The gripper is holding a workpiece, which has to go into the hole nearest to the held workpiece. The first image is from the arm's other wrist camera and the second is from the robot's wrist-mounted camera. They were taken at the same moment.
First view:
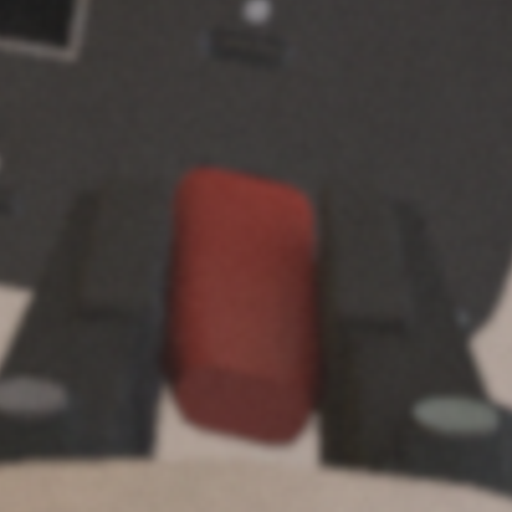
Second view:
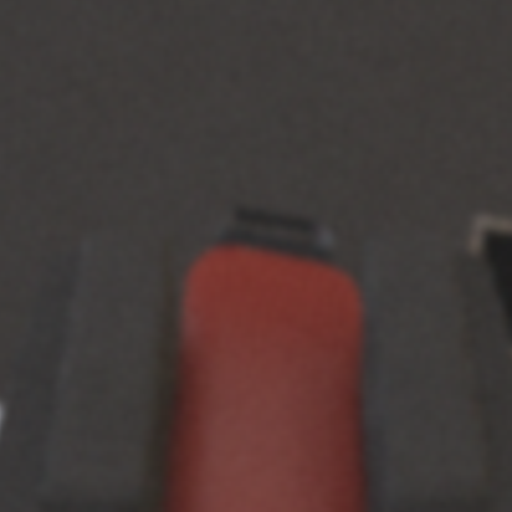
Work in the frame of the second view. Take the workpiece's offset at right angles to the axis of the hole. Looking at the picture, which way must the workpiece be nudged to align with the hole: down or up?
Down

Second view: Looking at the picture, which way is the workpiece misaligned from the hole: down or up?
Up

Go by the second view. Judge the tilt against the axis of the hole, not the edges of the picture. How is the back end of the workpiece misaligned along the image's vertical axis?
Tilted down

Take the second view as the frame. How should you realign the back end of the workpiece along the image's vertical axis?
Tilt it up

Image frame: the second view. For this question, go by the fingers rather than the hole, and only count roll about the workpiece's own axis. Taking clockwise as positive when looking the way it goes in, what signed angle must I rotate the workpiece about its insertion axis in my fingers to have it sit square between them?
-13°

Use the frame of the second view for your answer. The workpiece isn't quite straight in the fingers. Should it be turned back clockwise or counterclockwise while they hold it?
It should be turned back counterclockwise, 13 degrees.

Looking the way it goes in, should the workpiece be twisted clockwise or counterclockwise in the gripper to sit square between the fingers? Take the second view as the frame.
It should be twisted counterclockwise in the gripper.
